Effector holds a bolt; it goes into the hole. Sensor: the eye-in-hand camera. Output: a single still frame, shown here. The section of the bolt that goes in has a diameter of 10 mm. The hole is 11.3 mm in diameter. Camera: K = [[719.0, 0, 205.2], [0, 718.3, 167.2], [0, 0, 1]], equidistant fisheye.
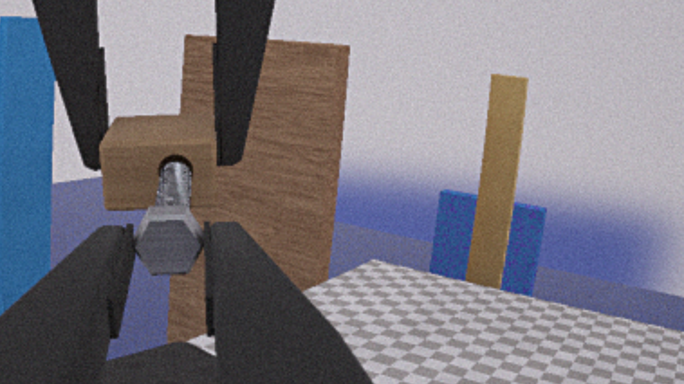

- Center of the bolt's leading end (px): [175, 176]
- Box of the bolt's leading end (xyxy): [160, 162, 191, 191]
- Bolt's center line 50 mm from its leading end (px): [169, 234]
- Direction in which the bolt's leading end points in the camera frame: [-0.01, -0.27, 0.96]
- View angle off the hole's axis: 16°
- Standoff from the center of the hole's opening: 0.2 mm
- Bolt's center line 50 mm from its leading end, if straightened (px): [169, 234]
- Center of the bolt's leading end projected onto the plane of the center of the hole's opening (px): [175, 176]

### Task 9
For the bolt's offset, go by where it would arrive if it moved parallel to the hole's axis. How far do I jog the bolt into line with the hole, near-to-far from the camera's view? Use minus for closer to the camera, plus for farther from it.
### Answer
-1.7 mm

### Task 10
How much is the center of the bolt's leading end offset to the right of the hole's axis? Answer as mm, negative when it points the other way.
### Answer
0.3
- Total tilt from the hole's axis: 0°
